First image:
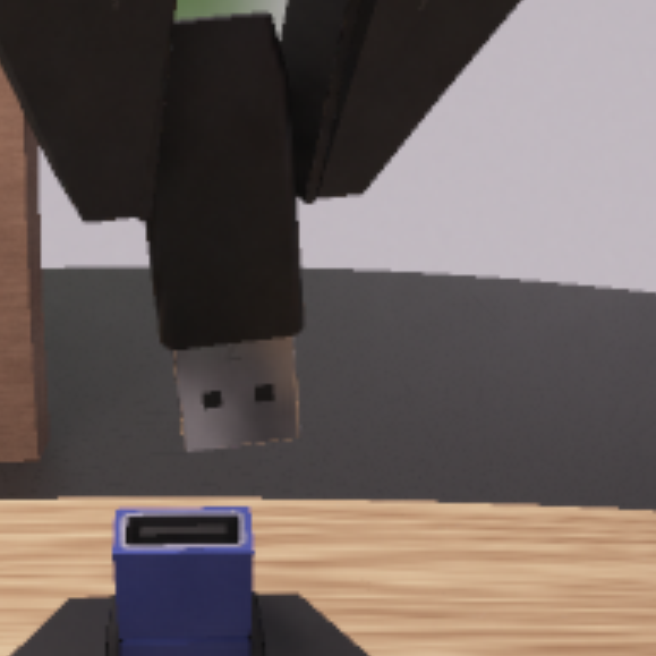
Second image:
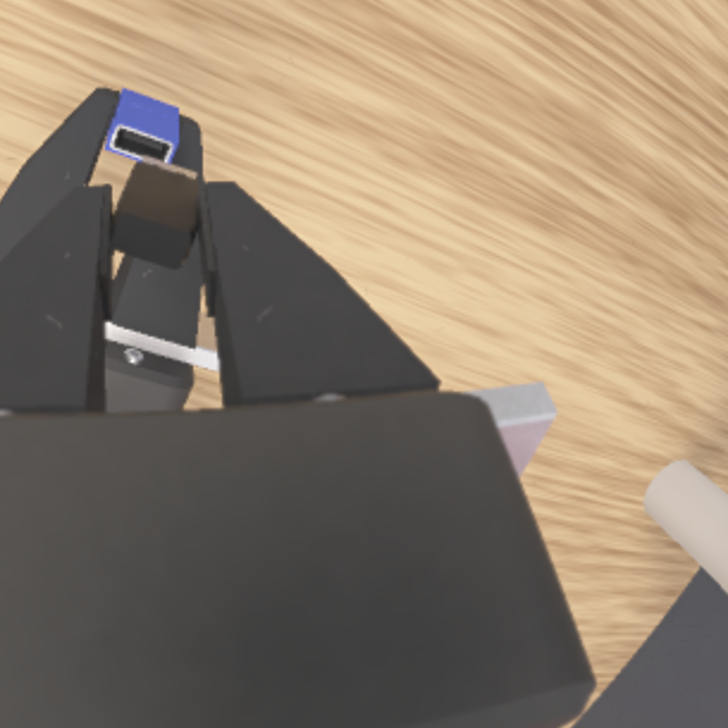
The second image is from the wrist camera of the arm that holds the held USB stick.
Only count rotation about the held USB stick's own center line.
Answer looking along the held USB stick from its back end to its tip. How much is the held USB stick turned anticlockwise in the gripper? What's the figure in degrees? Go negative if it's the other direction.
-19.3

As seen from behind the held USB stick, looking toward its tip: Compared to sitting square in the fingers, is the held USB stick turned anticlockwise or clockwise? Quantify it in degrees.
19.3° clockwise

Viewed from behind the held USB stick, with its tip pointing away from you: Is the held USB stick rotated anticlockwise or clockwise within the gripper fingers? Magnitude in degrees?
19.3° clockwise
